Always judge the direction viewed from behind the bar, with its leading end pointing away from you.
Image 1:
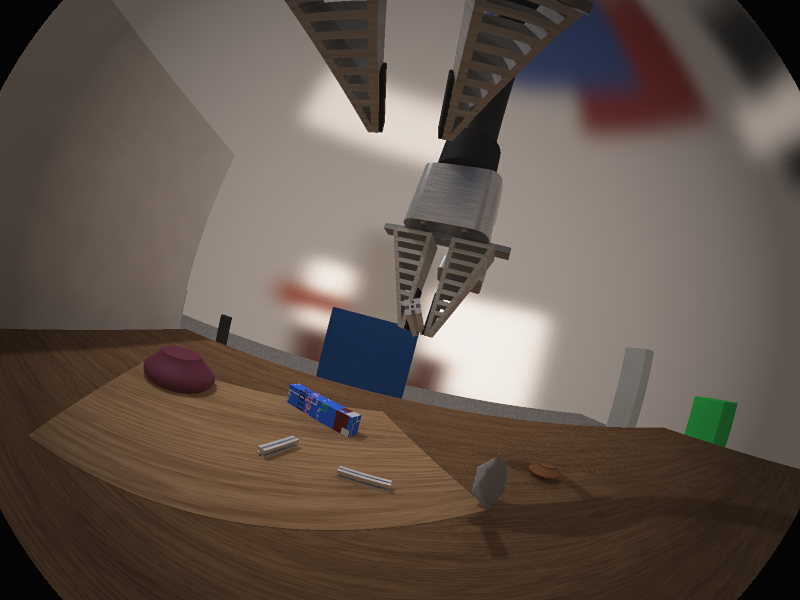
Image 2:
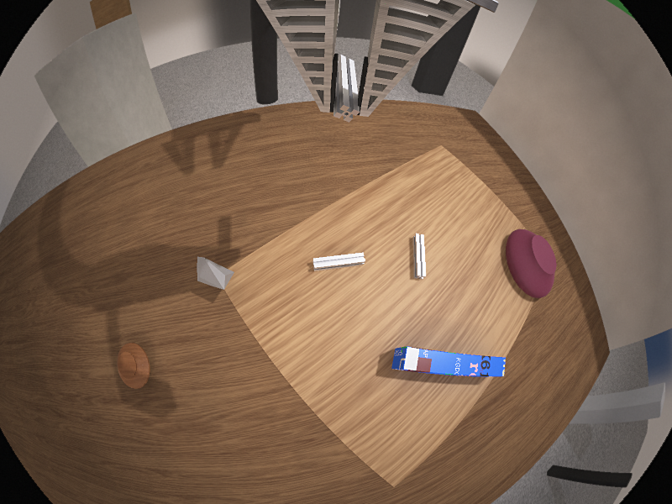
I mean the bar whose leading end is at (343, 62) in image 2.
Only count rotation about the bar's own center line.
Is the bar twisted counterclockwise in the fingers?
no
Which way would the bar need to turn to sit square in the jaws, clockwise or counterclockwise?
counterclockwise
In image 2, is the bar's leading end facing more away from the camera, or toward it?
away
